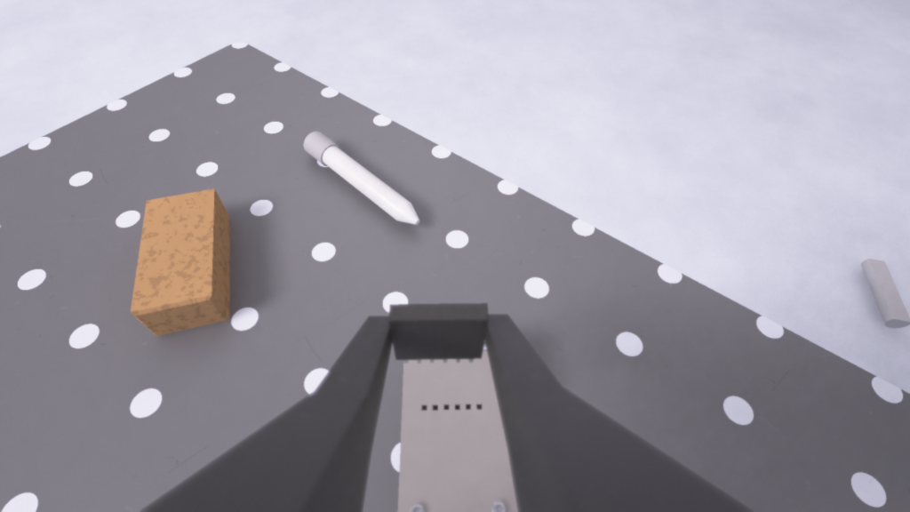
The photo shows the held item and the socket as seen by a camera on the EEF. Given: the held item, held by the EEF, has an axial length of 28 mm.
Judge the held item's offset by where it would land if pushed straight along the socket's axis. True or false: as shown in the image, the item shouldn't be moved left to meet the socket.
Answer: True

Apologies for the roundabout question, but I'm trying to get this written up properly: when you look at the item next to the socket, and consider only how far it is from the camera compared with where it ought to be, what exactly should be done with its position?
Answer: Move it closer to the camera

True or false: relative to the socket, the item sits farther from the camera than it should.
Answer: True
